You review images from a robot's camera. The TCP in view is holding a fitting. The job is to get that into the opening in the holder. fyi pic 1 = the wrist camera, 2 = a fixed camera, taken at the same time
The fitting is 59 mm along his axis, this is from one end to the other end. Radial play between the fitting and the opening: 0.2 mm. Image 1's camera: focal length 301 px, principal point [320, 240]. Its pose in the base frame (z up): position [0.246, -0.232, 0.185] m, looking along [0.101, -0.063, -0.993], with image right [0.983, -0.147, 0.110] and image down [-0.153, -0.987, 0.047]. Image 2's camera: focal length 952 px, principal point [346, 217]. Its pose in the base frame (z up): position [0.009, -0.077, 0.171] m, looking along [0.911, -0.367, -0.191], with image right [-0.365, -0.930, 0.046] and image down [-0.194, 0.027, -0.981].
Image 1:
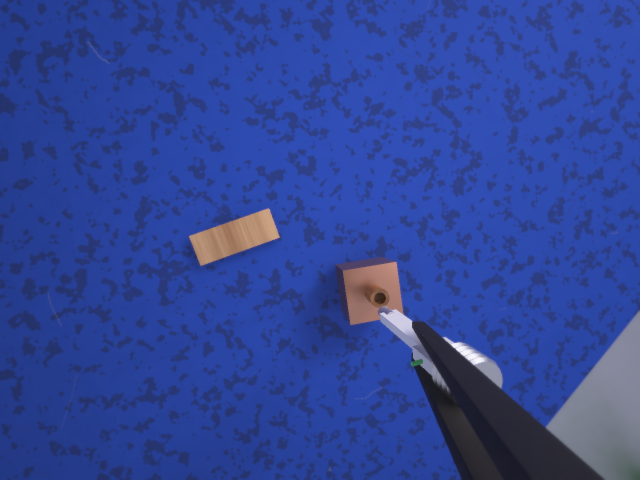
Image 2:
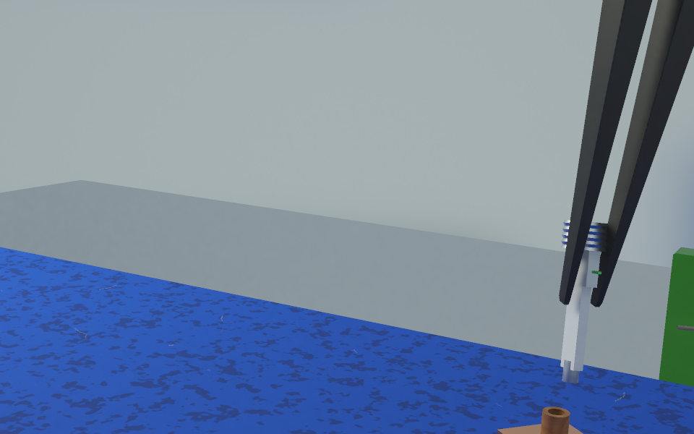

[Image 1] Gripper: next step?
Swing the fitting's rear end 9 degrees left and 5 degrees up in the image, pivoting on its leading end. Move the fitting 2.4 mm right and 3.2 mm up in the image. Then push it straight in.
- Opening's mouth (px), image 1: [380, 298]
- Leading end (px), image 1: [383, 311]
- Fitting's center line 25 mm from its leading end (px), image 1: [413, 334]
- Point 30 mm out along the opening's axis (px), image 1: [402, 315]
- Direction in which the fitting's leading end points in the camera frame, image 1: [-0.27, -0.14, 0.95]
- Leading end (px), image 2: [570, 381]
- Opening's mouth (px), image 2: [556, 411]
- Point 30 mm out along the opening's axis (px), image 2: [563, 334]
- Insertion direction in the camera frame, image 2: [-0.05, 0.98, 0.19]
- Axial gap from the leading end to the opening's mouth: 12.5 mm
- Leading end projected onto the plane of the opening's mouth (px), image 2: [567, 414]
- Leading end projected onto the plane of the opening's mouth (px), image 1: [375, 304]
